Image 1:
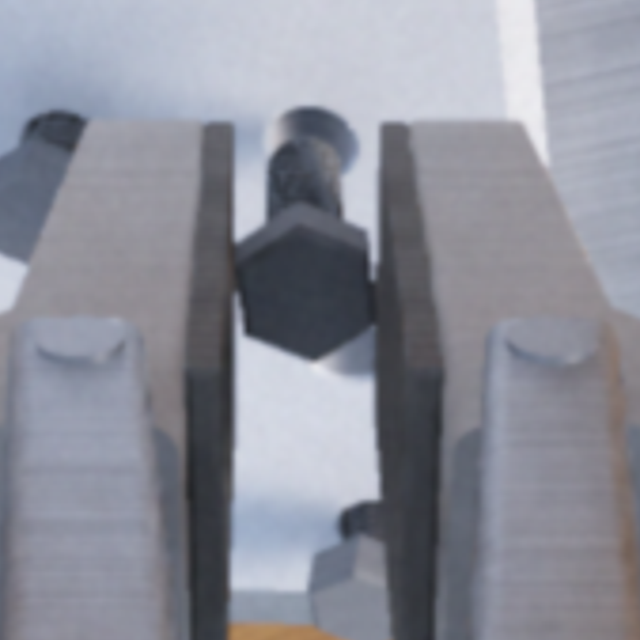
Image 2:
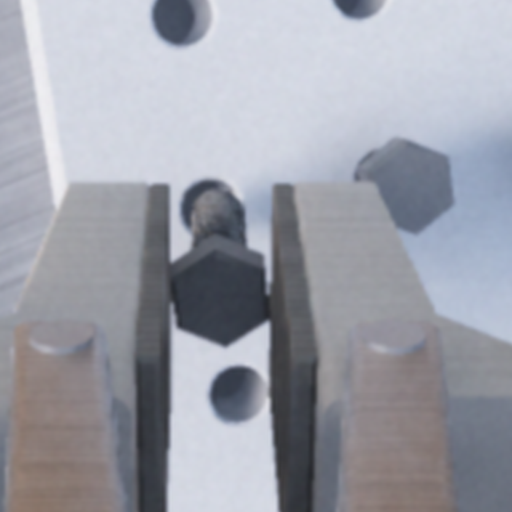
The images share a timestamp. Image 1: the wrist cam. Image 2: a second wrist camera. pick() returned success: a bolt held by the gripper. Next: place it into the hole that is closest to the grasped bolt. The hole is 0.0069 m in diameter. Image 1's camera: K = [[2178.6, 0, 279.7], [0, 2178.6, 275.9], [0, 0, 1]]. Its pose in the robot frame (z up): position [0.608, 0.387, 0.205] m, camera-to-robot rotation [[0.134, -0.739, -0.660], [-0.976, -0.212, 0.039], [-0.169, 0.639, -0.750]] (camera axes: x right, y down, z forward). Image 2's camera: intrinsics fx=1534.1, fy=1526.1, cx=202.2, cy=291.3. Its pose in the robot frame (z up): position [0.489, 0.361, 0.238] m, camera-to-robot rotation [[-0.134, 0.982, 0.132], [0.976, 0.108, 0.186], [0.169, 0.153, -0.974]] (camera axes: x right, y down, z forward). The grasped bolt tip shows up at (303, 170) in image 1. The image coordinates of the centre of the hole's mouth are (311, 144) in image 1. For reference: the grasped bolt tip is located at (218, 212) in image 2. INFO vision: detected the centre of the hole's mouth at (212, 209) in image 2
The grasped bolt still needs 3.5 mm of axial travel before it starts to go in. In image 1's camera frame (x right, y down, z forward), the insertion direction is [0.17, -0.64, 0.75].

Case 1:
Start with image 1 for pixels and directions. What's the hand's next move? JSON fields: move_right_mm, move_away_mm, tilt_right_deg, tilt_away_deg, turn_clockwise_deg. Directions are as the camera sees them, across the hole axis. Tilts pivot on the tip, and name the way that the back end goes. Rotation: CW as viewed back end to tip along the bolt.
{"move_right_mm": 0.1, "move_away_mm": 0.0, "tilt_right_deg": -6, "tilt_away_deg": 17, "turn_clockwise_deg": 0}
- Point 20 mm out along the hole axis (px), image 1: (267, 308)
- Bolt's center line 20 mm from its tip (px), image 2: (220, 287)
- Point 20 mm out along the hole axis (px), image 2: (247, 229)
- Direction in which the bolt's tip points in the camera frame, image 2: [0.00, -0.42, 0.91]
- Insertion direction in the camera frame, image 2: [-0.17, -0.15, 0.97]
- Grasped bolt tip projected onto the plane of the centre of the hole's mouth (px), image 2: (212, 209)
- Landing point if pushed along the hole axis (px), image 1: (310, 143)
